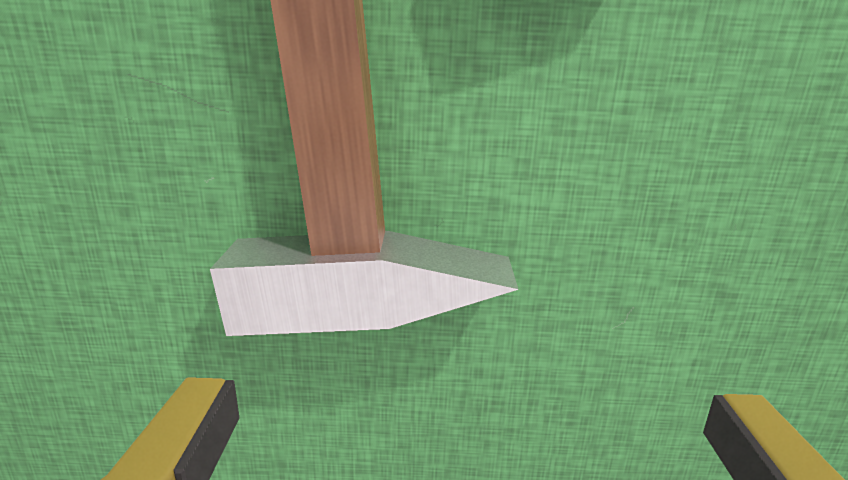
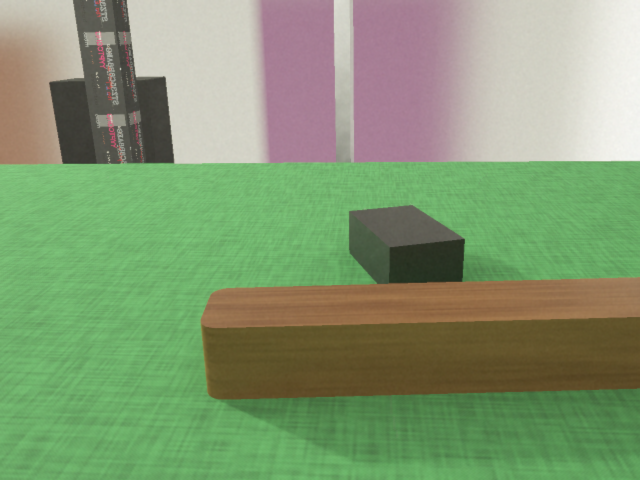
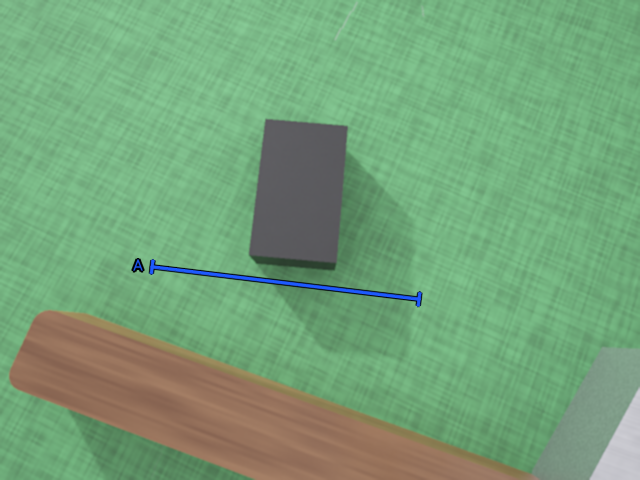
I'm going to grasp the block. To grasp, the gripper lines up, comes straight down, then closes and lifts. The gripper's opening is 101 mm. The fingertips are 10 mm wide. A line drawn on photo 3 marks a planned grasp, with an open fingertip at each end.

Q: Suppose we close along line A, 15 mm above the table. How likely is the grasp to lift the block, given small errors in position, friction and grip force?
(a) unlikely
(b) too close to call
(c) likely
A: a

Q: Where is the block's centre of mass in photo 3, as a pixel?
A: [300, 196]
